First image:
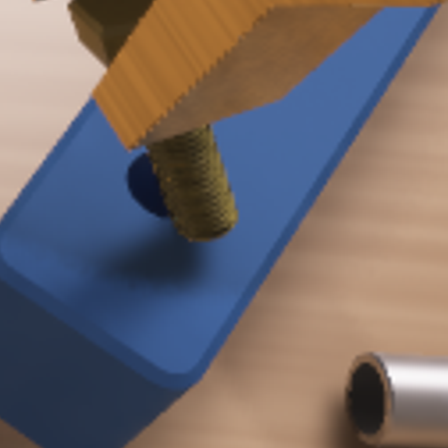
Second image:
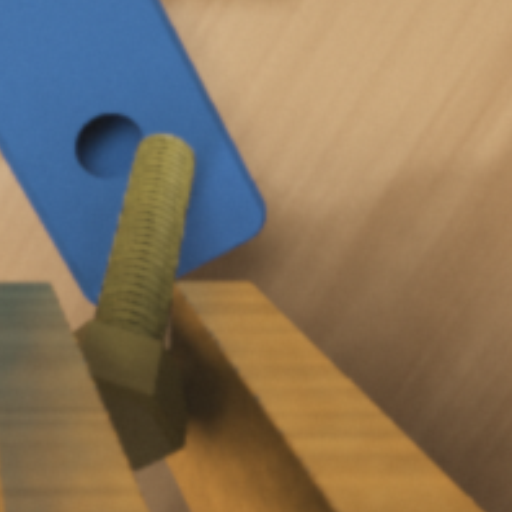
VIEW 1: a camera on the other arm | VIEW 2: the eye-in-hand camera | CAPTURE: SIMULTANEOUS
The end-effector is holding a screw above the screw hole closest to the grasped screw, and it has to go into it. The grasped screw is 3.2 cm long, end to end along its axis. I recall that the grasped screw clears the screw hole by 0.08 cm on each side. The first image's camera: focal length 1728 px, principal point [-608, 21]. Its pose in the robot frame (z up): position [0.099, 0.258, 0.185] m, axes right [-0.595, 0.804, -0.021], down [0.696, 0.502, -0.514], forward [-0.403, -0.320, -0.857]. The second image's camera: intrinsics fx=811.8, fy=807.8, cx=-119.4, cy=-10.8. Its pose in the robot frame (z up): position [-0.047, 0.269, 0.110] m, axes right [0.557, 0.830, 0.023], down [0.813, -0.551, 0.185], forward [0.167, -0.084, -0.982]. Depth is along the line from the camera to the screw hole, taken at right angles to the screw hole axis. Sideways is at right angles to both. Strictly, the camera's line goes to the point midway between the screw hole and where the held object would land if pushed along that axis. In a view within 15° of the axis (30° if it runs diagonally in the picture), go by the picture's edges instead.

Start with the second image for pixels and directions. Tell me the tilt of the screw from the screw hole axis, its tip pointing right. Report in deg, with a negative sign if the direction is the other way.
+25
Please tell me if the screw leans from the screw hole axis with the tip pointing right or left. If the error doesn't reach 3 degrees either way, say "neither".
right
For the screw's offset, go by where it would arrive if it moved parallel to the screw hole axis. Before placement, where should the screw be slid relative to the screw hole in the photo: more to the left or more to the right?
It should be slid more to the left.
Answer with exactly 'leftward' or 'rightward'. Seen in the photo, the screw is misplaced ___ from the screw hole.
rightward
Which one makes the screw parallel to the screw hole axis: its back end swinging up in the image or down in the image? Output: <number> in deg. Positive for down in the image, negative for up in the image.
-19
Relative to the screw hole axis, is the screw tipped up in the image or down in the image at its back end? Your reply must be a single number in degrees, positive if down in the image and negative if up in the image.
+19
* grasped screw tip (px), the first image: [205, 218]
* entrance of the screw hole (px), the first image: [165, 184]
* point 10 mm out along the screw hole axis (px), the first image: [204, 139]
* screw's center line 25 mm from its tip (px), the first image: [148, 45]
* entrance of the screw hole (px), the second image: [109, 145]
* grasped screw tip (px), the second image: [166, 154]
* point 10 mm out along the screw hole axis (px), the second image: [140, 184]
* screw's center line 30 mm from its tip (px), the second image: [113, 403]
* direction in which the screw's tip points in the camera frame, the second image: [0.41, -0.48, 0.78]
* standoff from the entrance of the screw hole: 2.6 mm
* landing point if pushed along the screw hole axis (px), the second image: [157, 145]
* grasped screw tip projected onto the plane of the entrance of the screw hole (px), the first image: [195, 230]
